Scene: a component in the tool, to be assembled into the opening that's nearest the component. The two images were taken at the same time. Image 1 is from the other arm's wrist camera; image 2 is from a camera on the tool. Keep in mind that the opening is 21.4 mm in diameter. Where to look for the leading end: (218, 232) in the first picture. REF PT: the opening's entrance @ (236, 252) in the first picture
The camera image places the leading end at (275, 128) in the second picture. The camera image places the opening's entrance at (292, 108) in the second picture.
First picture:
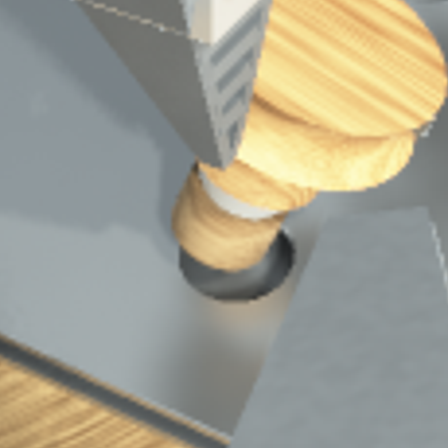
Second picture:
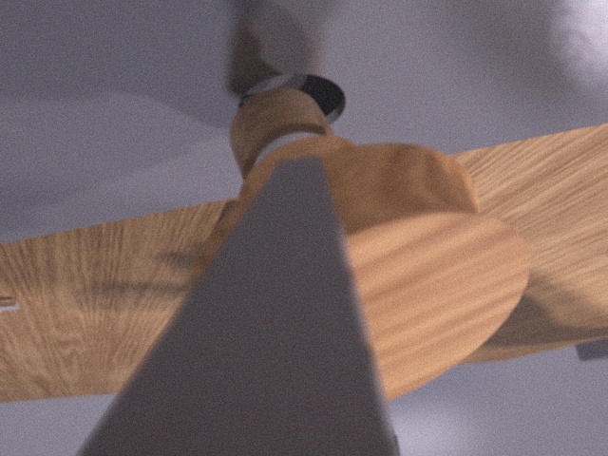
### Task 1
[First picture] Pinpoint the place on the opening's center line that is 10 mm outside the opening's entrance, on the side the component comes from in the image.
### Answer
(234, 221)

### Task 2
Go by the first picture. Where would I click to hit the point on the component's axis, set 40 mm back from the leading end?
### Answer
(300, 75)

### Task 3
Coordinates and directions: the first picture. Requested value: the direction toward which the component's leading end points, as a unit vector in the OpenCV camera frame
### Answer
[-0.38, 0.67, 0.64]

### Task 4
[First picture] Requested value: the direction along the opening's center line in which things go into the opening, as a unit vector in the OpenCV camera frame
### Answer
[0.01, 0.60, 0.80]

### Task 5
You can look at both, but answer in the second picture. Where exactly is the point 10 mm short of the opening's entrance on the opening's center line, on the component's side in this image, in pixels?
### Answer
(297, 153)

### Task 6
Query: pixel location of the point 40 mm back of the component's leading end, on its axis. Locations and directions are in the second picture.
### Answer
(350, 284)

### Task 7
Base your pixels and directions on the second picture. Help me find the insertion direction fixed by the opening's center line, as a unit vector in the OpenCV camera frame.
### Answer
[-0.11, -0.92, 0.36]

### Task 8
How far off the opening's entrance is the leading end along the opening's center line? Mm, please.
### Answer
4 mm

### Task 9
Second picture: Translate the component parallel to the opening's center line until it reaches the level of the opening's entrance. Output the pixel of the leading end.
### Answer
(273, 112)

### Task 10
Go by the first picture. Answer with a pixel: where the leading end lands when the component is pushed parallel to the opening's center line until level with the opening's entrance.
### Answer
(219, 244)

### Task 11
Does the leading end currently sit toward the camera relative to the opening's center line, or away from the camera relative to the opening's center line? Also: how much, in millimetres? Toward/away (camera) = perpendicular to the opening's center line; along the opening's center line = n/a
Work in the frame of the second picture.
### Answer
0 mm

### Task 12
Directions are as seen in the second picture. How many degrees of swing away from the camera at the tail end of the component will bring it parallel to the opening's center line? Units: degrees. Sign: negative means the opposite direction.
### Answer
21

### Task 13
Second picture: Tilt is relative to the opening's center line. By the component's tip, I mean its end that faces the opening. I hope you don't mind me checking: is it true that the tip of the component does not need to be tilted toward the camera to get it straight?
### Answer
No

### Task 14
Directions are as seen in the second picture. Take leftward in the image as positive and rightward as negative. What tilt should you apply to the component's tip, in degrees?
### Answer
-12°

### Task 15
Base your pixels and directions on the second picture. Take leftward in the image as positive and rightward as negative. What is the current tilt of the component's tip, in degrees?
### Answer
12°
